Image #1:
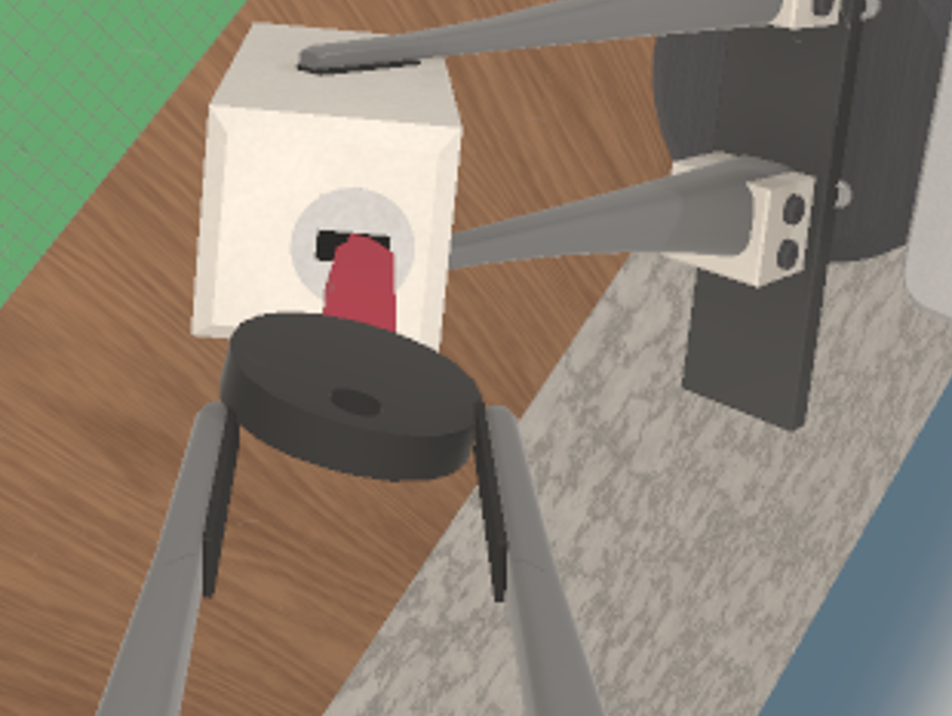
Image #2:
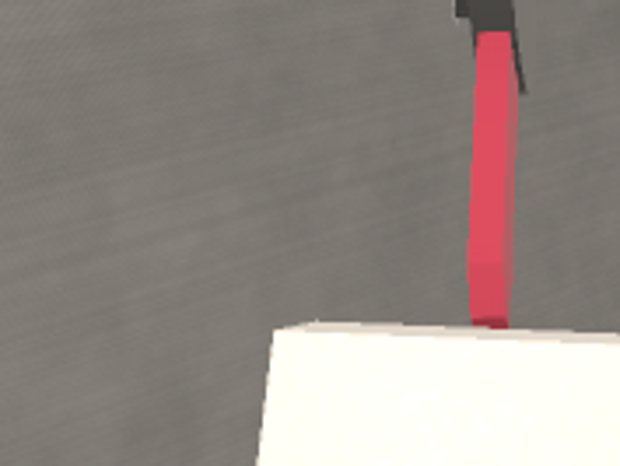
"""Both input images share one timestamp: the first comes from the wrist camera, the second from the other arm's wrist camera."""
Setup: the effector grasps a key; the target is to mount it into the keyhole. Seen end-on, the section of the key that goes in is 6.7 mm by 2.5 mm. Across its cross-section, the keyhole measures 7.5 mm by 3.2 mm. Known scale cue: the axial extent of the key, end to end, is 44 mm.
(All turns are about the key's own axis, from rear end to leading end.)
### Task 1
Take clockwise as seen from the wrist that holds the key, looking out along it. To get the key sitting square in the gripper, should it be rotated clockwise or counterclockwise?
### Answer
Counterclockwise
